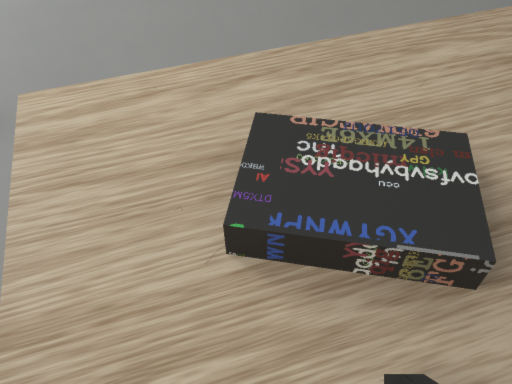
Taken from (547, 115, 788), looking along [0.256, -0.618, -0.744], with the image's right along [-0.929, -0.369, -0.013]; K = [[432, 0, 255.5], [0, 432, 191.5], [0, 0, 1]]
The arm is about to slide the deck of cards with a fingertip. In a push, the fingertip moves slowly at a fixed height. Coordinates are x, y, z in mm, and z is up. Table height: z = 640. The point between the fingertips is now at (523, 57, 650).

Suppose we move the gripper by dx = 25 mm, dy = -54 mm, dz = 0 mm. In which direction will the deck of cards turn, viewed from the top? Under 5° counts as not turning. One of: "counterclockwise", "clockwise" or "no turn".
no turn
